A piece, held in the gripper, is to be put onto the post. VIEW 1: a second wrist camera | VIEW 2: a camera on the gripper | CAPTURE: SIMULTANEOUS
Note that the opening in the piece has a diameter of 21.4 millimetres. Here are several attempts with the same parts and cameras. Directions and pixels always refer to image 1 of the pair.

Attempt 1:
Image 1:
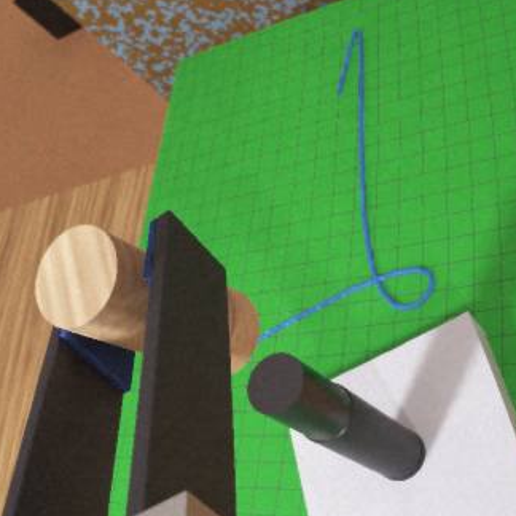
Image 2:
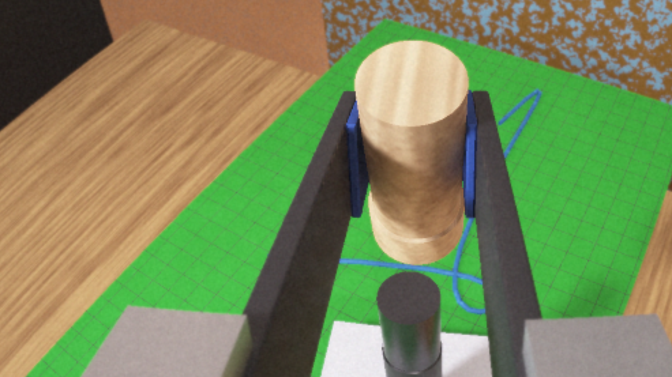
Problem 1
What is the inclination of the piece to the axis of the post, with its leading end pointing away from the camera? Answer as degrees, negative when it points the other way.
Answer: +10
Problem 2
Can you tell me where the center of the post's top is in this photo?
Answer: (274, 383)
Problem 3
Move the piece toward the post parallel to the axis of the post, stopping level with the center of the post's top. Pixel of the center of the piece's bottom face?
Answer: (282, 372)

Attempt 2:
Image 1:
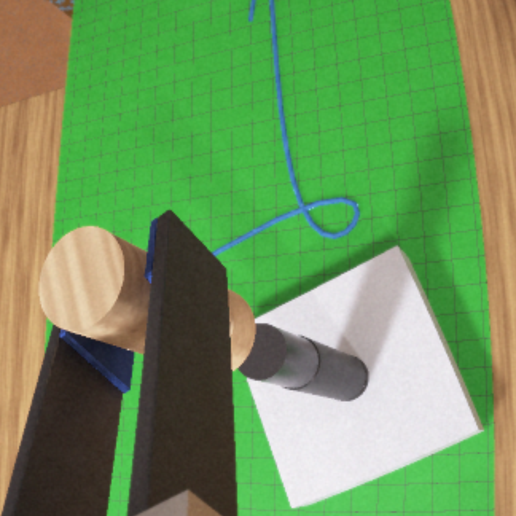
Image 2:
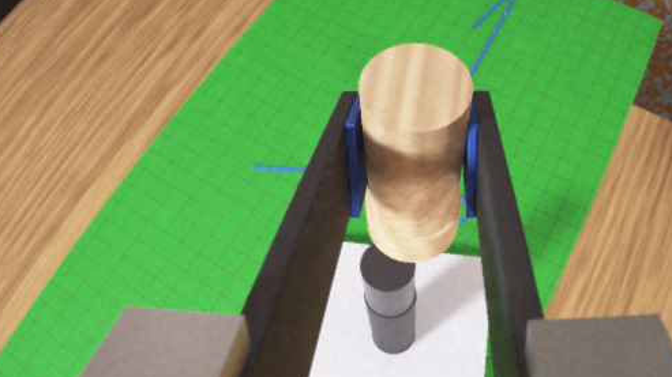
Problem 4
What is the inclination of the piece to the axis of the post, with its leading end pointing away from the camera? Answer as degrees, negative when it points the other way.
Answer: -2
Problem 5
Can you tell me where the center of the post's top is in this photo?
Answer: (259, 351)
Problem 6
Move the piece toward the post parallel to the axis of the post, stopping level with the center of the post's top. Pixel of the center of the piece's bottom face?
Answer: (289, 357)

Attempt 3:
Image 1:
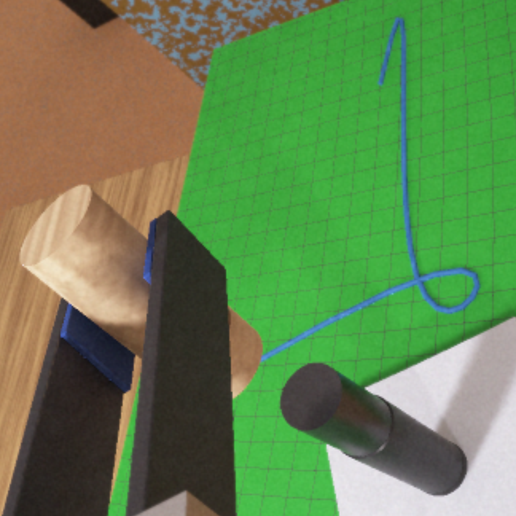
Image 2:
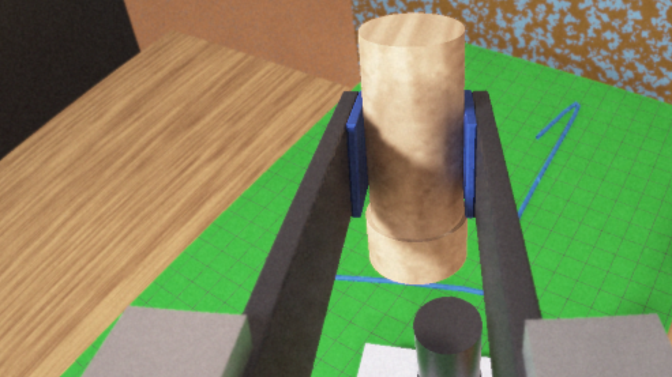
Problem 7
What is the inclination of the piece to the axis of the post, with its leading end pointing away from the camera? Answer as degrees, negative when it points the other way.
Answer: -10
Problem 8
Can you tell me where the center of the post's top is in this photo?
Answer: (310, 396)
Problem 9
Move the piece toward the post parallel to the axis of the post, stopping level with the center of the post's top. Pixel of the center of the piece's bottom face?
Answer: (288, 401)

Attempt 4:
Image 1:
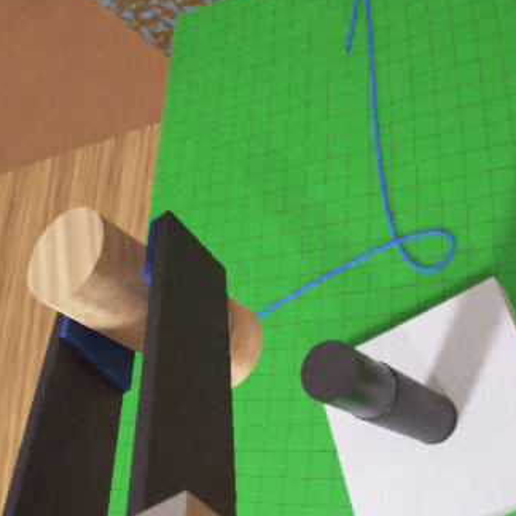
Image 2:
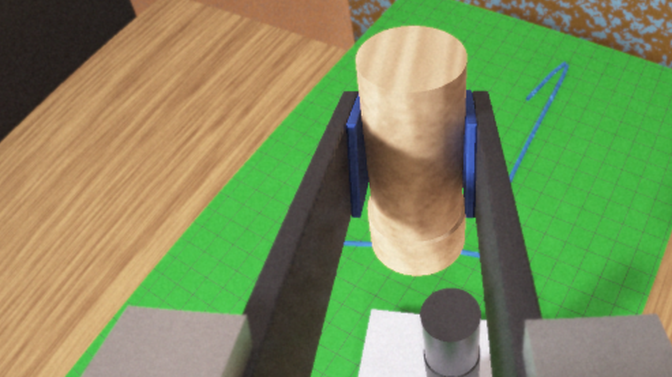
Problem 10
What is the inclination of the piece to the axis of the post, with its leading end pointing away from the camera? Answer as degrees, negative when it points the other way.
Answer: -3
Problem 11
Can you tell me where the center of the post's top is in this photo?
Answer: (328, 370)
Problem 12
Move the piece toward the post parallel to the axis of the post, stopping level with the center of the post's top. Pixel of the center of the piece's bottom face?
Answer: (308, 383)

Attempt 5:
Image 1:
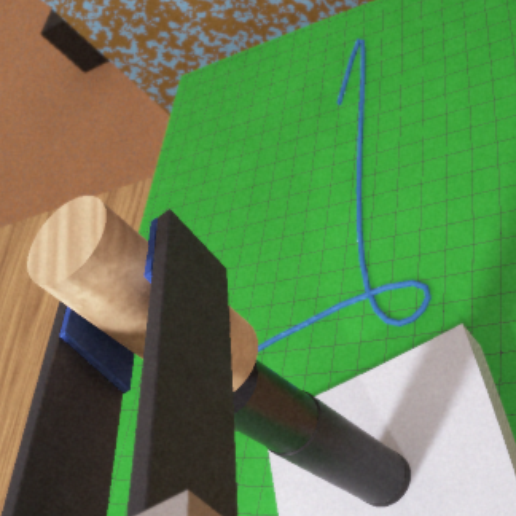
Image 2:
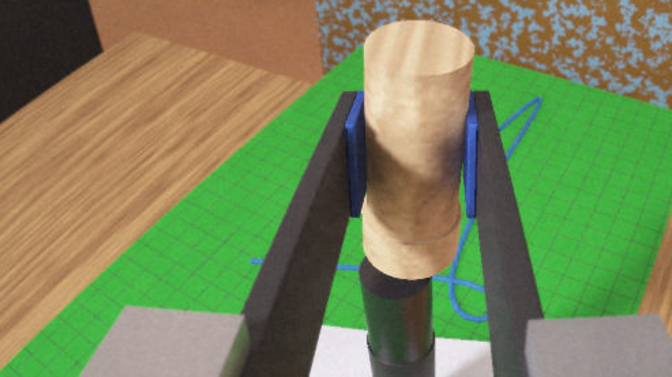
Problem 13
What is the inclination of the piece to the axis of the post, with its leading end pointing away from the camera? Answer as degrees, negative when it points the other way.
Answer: +2
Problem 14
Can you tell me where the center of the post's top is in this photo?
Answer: (227, 383)
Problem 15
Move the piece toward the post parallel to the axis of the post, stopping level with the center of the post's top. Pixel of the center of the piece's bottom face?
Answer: (239, 372)
